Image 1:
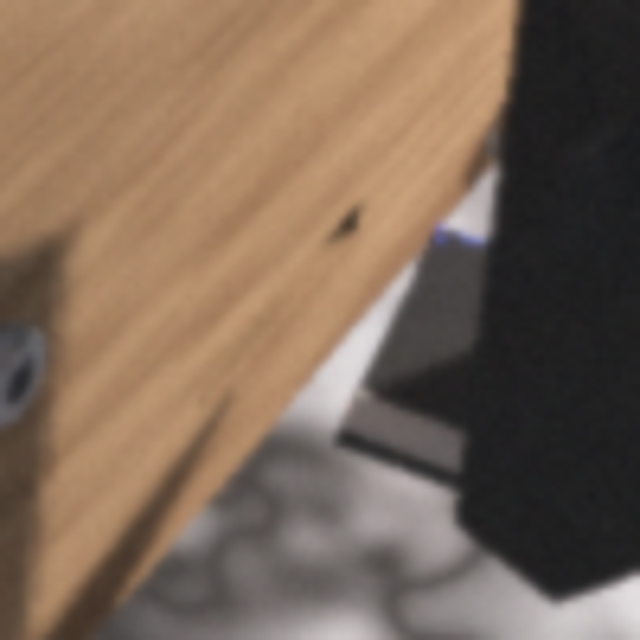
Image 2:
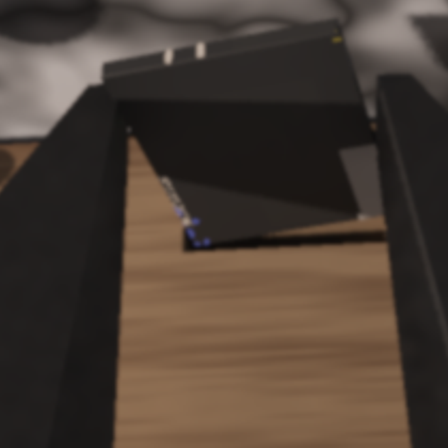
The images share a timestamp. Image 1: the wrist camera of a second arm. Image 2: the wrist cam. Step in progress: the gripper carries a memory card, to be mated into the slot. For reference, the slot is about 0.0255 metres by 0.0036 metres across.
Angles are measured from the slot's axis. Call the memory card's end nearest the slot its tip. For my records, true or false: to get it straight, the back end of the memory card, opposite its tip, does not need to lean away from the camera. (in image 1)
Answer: True
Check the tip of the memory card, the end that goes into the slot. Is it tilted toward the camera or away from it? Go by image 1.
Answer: Toward the camera
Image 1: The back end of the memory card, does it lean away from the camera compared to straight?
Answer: Yes
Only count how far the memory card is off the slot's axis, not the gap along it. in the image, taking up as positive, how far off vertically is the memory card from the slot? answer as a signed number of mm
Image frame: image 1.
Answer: +1.3 mm
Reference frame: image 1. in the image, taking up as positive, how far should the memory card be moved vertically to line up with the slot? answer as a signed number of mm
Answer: -1.3 mm
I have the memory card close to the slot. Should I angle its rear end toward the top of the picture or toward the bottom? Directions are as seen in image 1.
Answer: Bottom
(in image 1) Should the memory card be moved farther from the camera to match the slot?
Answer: Yes
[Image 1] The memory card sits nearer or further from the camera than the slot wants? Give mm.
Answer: Nearer, 3.9 mm.
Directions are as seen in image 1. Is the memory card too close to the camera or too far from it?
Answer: Too close
